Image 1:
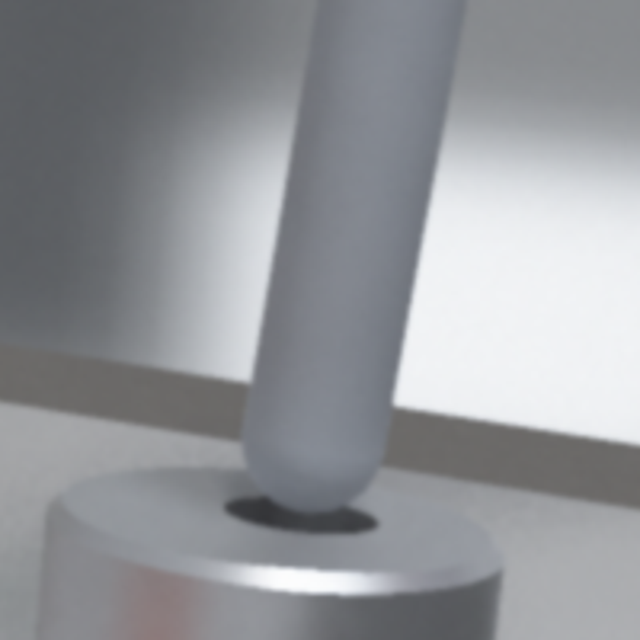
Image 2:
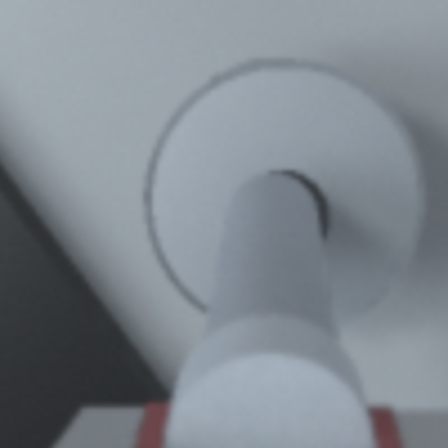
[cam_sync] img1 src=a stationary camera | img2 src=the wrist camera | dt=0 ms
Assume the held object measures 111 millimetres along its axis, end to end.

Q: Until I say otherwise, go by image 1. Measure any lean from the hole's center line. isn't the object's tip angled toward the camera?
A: yes
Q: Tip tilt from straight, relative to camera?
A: 2° toward the camera.
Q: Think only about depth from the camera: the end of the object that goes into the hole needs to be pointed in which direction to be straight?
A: Away from the camera
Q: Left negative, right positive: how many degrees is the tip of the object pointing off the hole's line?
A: -4°
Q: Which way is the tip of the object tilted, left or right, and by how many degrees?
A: Left, 4 degrees
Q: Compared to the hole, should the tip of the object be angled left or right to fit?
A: Right.
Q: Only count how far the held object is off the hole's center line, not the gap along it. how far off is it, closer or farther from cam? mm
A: closer, 2 mm
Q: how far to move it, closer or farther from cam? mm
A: farther, 2 mm
